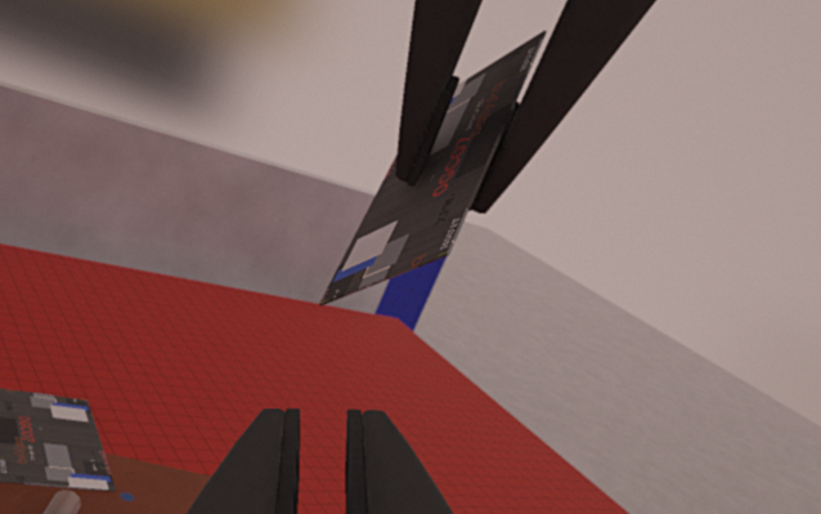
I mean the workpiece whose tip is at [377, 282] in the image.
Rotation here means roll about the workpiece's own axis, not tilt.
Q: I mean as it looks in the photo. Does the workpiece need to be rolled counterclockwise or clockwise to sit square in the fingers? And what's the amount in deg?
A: counterclockwise, 30.1 degrees
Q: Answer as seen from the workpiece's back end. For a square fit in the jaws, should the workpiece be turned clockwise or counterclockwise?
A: clockwise
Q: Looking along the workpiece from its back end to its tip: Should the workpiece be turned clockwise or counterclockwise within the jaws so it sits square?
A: clockwise
